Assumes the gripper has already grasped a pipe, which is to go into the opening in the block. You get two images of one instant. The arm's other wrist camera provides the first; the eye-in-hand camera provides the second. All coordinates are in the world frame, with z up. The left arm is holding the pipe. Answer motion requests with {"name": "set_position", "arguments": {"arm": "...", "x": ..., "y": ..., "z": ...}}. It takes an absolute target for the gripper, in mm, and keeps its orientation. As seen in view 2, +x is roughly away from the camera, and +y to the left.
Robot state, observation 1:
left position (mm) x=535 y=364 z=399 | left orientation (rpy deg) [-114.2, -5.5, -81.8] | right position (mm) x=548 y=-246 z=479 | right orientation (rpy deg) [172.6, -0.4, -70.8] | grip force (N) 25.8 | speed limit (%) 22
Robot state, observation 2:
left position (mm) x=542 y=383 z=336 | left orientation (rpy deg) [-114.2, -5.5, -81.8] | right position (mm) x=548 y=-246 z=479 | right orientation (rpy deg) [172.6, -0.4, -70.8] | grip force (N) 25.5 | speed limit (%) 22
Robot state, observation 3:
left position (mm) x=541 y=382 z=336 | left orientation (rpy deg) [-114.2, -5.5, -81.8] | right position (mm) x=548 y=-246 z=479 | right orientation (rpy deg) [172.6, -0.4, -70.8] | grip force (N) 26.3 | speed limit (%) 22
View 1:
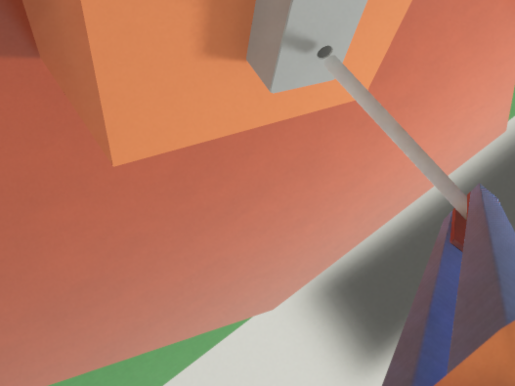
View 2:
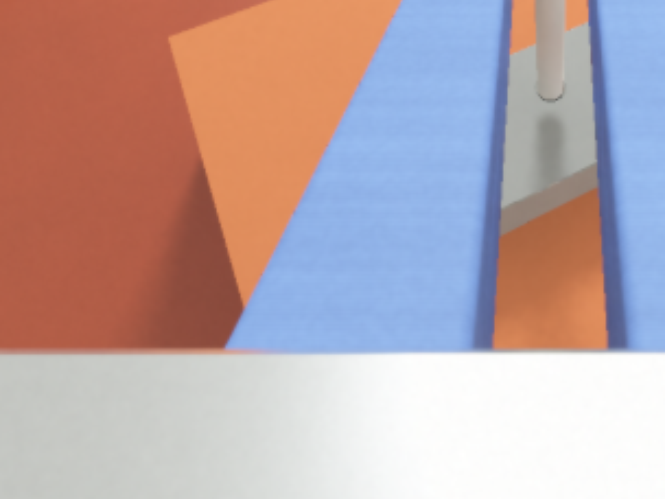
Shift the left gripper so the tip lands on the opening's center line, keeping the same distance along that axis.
{"name": "set_position", "arguments": {"arm": "left", "x": 544, "y": 382, "z": 336}}

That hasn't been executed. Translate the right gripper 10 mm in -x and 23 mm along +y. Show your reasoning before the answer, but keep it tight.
Now at x=548 y=-246 z=479
Move by x=-10 y=23 z=0
x: 548 - 10 = 538
y: -246 + 23 = -223
z: 479 + 0 = 479
Answer: {"name": "set_position", "arguments": {"arm": "right", "x": 538, "y": -223, "z": 479}}
